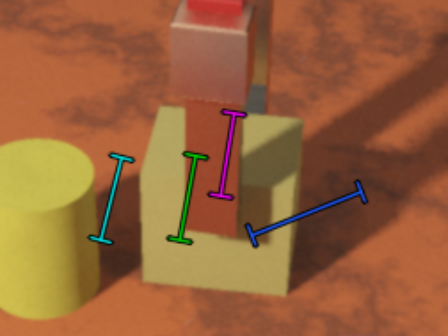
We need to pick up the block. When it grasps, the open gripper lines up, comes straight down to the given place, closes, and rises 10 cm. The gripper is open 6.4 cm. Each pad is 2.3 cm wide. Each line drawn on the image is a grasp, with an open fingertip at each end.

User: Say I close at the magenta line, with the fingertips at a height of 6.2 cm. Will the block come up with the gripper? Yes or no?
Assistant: Yes
